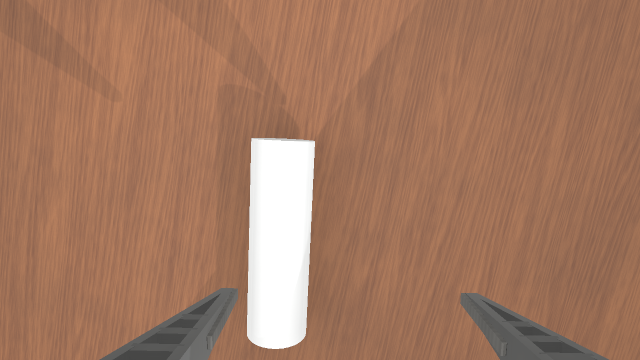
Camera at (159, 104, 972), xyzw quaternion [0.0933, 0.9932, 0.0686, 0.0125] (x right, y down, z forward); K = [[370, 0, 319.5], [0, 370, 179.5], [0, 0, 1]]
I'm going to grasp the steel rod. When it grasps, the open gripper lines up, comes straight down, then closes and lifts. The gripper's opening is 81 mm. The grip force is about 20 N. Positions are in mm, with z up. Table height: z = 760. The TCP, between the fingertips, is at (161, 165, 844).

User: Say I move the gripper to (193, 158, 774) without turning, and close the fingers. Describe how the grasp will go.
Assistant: It's held firmly, and lifts cleanly.
